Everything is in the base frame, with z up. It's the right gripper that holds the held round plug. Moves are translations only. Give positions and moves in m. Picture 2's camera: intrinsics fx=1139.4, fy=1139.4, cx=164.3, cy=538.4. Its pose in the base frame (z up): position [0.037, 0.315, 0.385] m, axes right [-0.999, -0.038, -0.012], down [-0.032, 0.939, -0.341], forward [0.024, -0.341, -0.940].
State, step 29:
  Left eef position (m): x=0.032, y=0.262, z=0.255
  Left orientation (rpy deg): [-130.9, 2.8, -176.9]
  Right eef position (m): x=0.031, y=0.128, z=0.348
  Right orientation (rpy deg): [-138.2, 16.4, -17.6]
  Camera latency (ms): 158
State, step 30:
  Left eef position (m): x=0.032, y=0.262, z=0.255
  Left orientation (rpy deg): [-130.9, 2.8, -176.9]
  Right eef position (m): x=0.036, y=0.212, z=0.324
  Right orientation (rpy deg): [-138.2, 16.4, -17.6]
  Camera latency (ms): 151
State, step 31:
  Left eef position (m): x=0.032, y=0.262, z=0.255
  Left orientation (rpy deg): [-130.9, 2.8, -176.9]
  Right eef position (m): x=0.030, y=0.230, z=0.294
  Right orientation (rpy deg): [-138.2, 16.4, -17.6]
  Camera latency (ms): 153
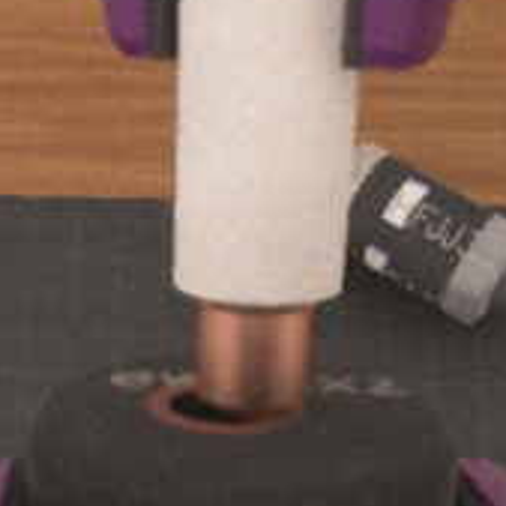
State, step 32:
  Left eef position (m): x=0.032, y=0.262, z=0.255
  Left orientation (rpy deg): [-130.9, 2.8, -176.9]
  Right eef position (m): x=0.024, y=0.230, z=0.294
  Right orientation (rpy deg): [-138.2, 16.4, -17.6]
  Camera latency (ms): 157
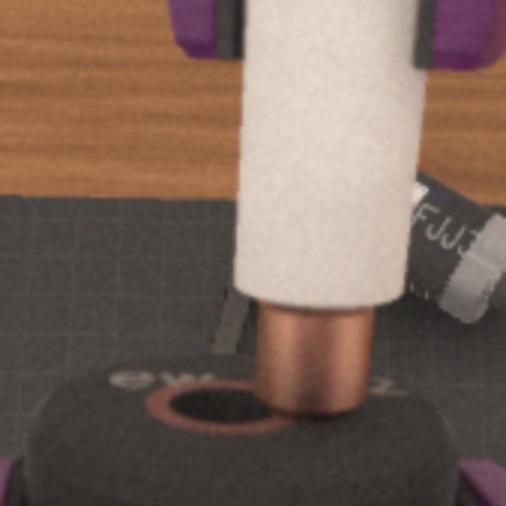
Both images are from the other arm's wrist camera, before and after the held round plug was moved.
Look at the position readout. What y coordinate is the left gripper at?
0.262 m
